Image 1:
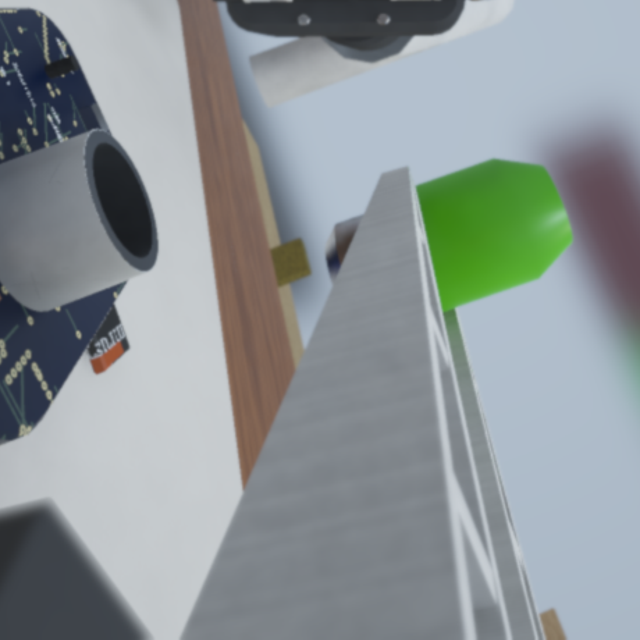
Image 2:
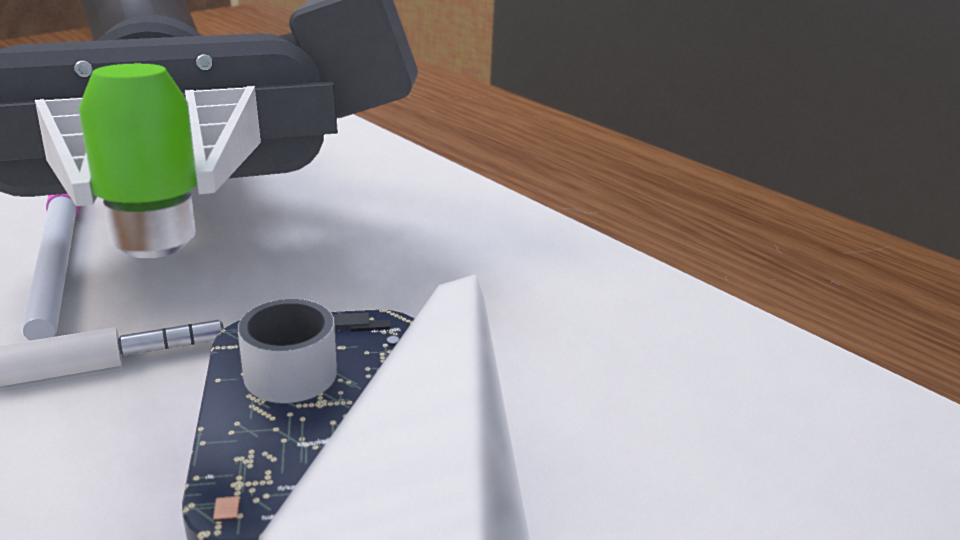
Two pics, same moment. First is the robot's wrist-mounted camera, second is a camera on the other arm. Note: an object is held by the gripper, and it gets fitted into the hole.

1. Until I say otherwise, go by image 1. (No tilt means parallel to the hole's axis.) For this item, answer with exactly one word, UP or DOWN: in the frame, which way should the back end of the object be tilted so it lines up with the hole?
UP
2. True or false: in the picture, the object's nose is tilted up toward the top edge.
True
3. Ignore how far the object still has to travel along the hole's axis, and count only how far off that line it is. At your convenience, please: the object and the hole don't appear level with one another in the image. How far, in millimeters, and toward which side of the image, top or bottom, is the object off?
Toward the bottom, 23.7 mm
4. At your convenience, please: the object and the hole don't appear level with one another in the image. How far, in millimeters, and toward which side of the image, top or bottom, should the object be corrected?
Toward the top, 23.7 mm
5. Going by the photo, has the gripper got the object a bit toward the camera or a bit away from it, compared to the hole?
A bit away from the camera, 11.8 mm.
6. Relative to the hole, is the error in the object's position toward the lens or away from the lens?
Away from the lens
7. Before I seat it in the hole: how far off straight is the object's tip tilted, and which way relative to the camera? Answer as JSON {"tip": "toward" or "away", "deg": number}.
{"tip": "away", "deg": 6}
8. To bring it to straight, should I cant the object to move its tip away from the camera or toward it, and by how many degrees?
Tip toward the camera, 6°
